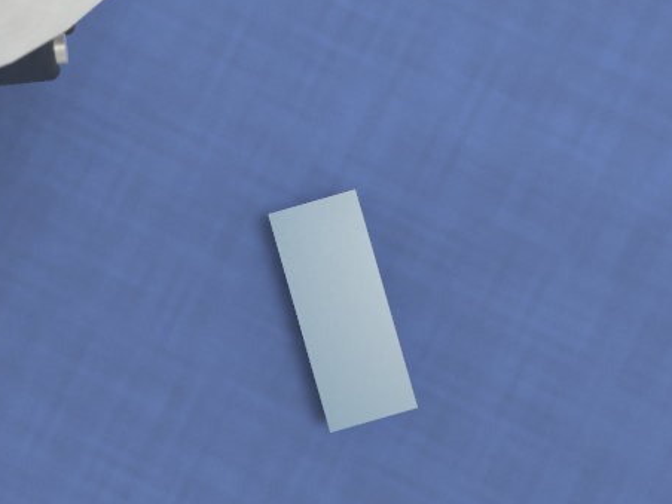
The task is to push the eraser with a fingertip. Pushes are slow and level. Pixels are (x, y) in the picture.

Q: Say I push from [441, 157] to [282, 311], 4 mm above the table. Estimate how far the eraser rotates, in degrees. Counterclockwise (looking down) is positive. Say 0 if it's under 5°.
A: 66
